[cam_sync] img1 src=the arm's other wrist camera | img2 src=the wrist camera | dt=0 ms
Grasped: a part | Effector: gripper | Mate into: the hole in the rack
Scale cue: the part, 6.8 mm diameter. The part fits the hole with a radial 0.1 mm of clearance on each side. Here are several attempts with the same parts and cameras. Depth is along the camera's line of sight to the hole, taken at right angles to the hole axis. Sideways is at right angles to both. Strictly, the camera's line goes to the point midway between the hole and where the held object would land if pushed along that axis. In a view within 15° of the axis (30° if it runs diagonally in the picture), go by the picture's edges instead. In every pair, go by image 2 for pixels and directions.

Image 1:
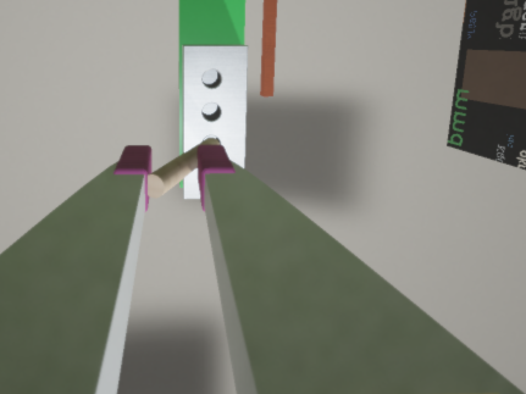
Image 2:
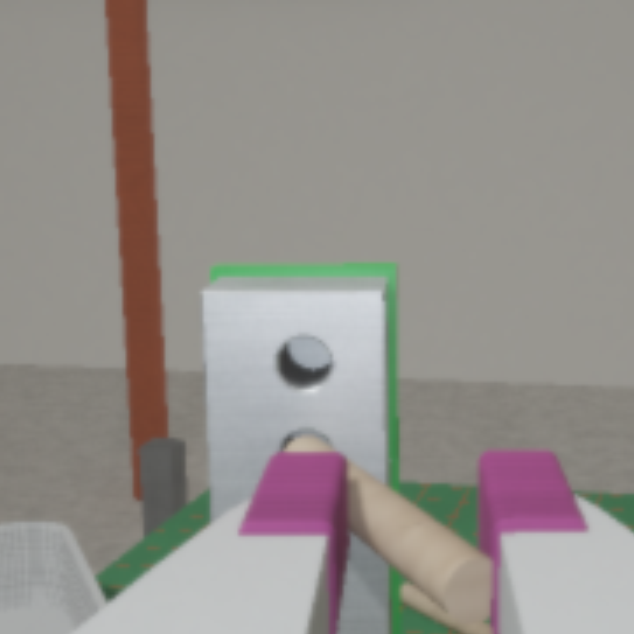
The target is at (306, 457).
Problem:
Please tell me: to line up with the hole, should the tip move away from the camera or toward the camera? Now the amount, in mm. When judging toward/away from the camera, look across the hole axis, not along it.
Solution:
0 mm

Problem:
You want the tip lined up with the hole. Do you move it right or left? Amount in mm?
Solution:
0 mm

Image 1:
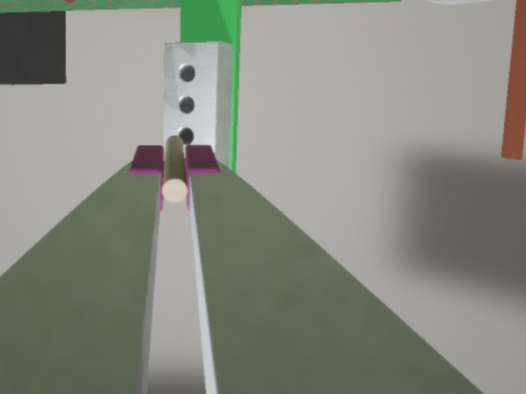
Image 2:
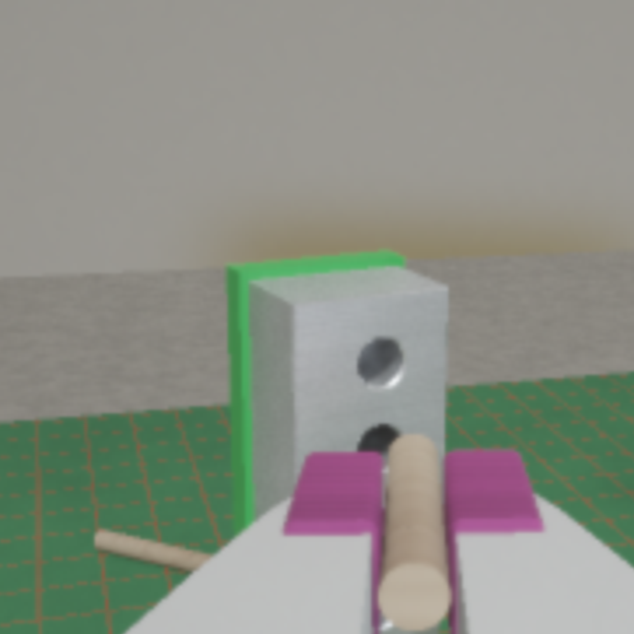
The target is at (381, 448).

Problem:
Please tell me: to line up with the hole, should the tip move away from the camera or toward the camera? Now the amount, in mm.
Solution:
away, 1 mm

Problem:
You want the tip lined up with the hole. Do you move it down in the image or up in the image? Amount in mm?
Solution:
down, 1 mm

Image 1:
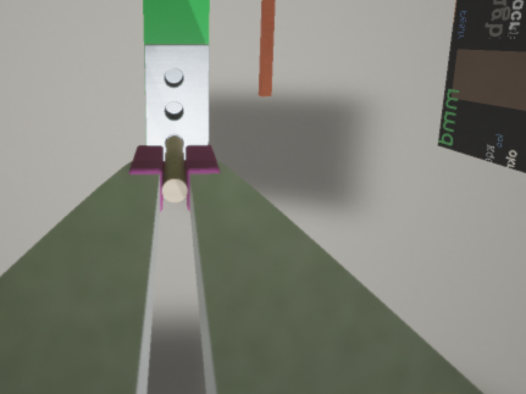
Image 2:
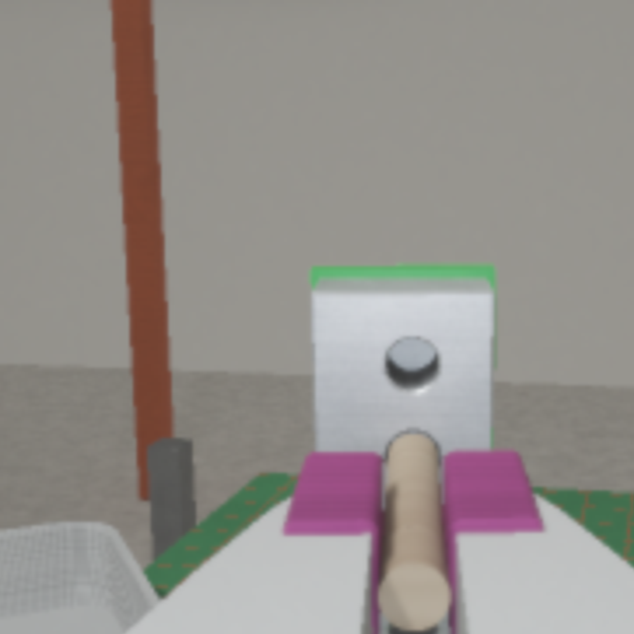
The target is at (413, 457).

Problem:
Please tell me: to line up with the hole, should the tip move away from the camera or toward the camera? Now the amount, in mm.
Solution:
0 mm

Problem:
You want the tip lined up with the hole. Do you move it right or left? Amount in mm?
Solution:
0 mm

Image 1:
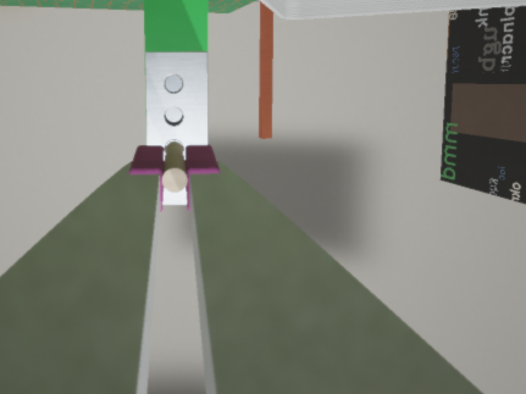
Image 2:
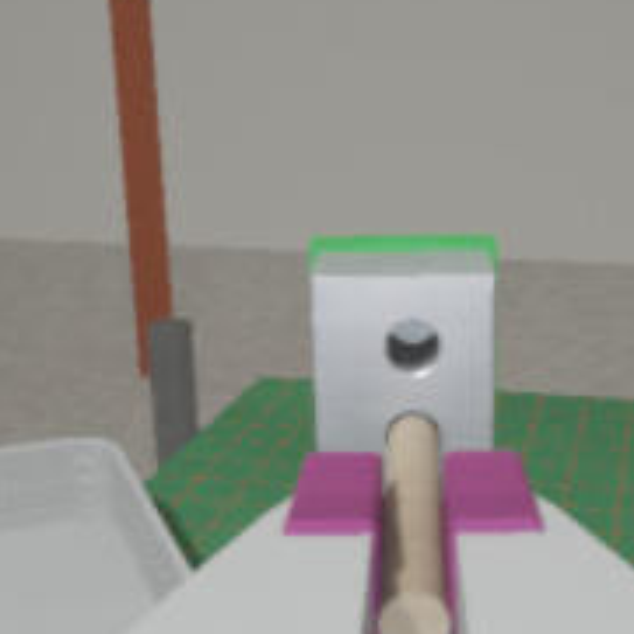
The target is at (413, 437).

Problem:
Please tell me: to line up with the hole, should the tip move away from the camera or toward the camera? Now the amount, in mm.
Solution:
0 mm

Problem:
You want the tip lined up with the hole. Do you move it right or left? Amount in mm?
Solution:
0 mm

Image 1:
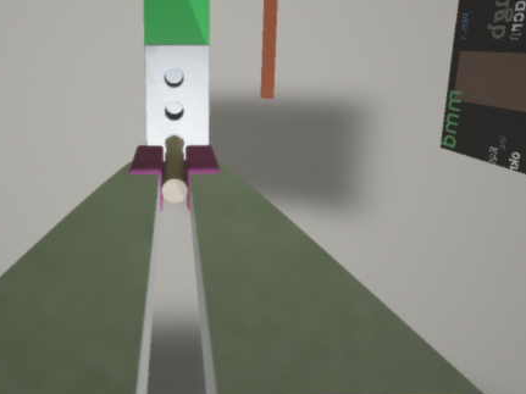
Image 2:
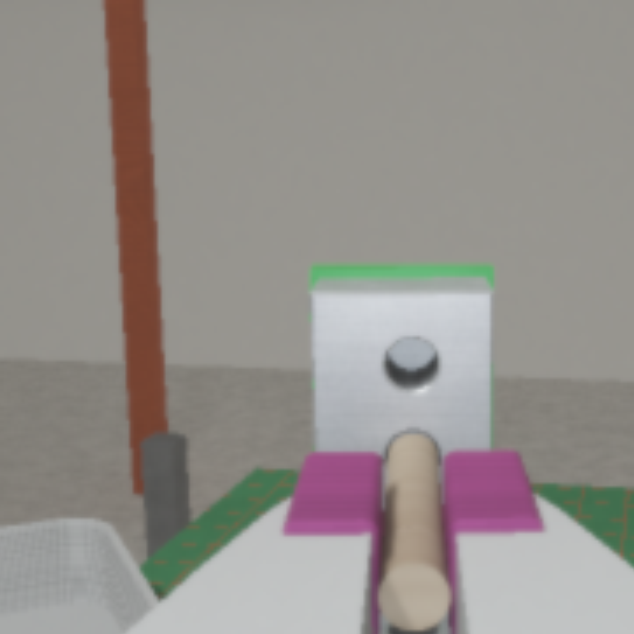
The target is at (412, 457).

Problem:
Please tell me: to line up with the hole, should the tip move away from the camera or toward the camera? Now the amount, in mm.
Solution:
0 mm

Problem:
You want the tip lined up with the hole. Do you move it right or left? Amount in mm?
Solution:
0 mm

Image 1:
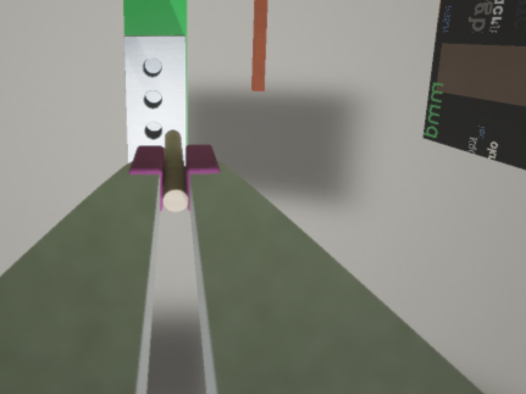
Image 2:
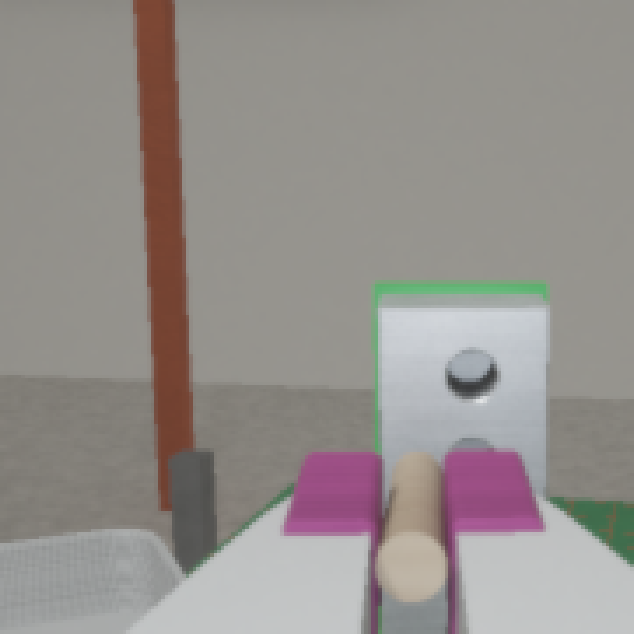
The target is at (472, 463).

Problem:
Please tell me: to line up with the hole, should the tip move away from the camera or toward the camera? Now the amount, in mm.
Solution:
away, 1 mm

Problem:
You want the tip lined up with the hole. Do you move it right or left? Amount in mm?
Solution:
right, 8 mm
